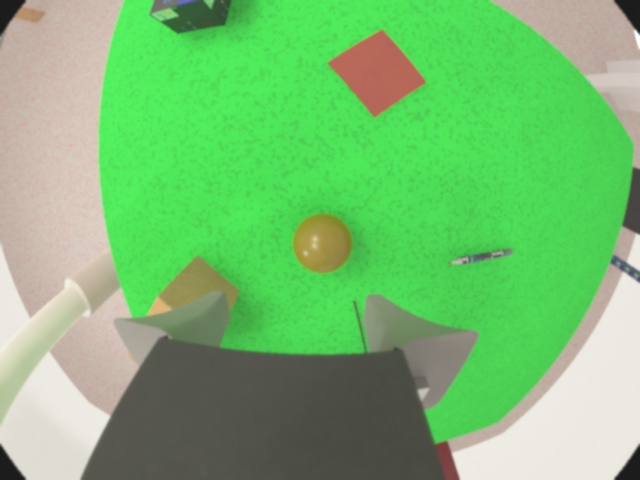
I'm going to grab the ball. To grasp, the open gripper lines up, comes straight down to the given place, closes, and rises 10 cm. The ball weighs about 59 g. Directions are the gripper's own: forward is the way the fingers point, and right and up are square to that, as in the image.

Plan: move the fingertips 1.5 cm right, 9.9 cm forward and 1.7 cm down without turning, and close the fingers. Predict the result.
It slips out of the fingers as they lift.

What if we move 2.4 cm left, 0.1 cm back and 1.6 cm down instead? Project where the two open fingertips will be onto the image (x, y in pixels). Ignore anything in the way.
[195, 325] and [314, 333]

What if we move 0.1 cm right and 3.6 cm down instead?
[243, 353] and [359, 356]
